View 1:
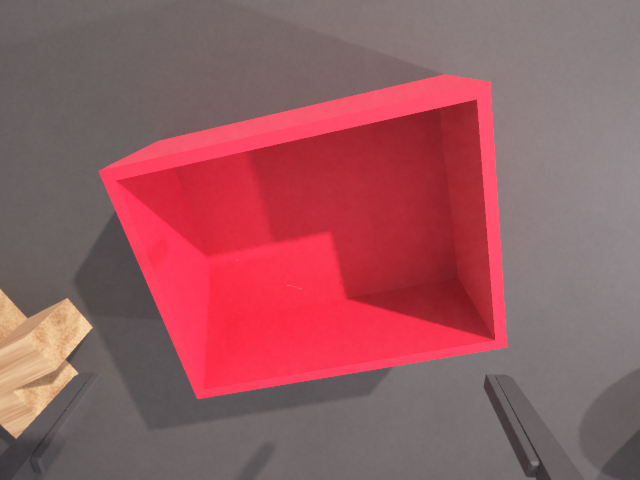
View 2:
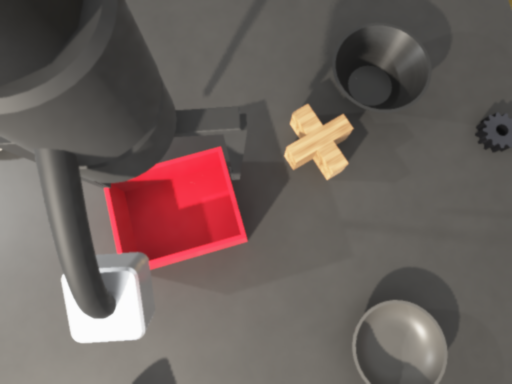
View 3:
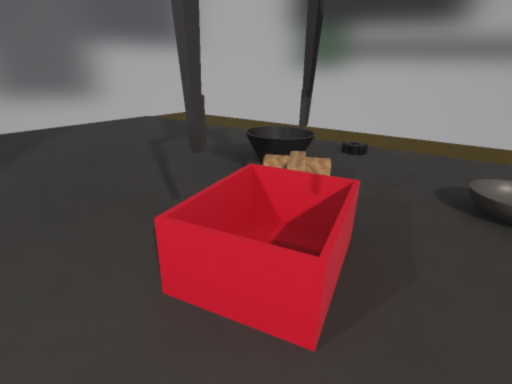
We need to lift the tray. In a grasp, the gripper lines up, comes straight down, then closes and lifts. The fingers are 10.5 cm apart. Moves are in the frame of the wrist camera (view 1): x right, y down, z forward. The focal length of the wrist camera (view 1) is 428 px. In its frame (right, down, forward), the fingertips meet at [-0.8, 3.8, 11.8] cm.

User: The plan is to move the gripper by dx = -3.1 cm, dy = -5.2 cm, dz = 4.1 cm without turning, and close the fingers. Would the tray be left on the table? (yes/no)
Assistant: no
